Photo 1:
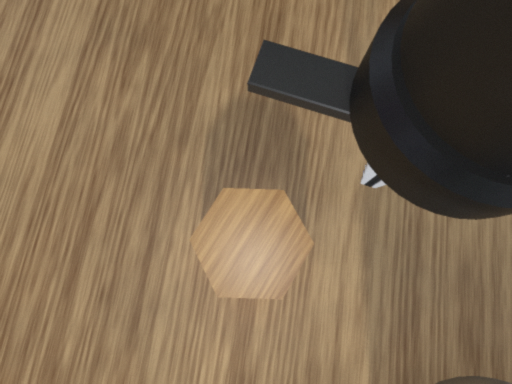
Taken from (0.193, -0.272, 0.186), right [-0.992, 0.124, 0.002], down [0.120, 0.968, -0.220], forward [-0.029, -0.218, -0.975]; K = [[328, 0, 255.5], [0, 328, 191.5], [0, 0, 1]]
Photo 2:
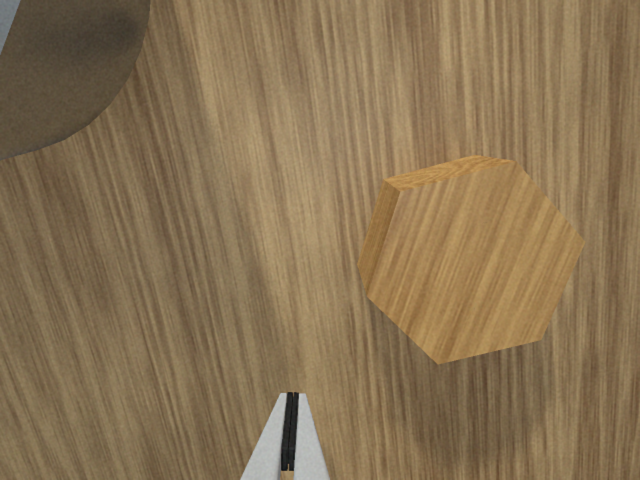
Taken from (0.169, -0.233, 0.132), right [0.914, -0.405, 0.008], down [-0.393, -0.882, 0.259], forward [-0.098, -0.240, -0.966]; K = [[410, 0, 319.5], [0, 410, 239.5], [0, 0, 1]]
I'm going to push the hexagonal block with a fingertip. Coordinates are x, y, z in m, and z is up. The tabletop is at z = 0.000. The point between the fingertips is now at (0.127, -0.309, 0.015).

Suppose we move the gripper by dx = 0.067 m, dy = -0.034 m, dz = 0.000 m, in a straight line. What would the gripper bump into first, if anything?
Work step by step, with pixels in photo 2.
Path of the gripper's tip: (293, 401) to (515, 410)
Height above the table: 0.015 m to 0.015 m
Nothing is in the way.
Answer: Nothing
